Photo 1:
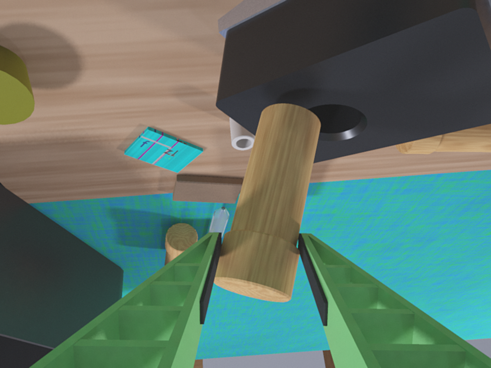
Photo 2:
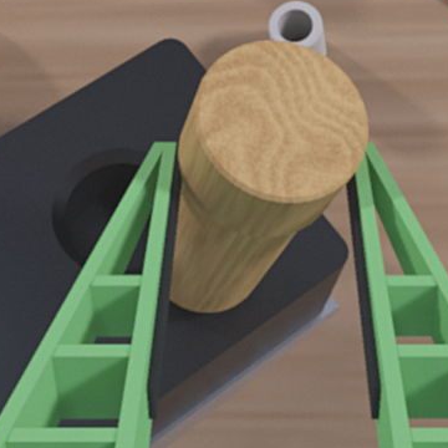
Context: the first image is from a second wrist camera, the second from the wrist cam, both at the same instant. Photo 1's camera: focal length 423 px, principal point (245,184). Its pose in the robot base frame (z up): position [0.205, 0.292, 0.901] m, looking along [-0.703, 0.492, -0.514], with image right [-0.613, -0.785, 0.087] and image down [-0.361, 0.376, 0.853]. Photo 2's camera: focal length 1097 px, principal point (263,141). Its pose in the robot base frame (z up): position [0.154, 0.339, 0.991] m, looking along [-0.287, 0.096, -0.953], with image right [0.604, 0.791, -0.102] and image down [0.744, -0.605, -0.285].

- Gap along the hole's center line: 6 mm
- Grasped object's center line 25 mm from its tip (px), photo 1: (273,194)
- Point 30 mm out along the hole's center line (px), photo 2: (115,136)
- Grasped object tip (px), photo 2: (205,255)
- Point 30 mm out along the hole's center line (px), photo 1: (329,207)
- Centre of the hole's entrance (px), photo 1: (331,124)
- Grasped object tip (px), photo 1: (290,121)
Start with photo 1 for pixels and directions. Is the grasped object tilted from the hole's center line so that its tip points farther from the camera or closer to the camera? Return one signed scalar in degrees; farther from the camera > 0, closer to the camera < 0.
+1
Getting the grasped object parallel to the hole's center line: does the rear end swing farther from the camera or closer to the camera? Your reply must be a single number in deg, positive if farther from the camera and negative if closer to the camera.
+1
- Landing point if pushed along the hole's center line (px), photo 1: (291,104)
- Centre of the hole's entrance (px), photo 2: (121,211)
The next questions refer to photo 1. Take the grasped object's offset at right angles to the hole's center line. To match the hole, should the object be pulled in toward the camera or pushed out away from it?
Pushed out
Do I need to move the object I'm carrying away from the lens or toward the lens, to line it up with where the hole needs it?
I need to move it away from the lens.
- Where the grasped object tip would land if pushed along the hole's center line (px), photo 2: (203,268)
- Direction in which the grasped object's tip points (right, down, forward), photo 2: [-0.22, 0.40, 0.89]
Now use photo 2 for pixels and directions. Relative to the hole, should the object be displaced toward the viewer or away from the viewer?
Away from the viewer
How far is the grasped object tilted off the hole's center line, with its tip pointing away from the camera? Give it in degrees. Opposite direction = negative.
+1
